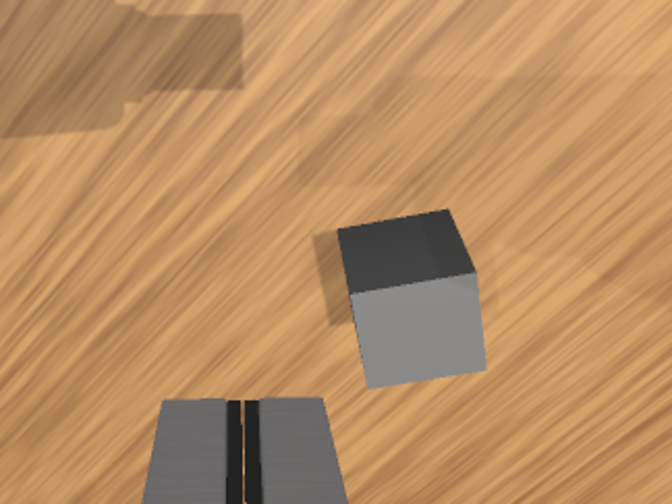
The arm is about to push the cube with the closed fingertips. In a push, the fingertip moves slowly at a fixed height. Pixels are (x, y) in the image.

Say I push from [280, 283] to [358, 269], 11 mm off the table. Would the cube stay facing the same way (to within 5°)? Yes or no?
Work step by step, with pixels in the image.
In the image, it goes mostly right.
The center of mass is at [409, 297]. Projected to the push's height, it's at [405, 286].
The push's line passes above the center of mass.
Pushing right, above the center of mass, turns it clockwise.
Answer: No
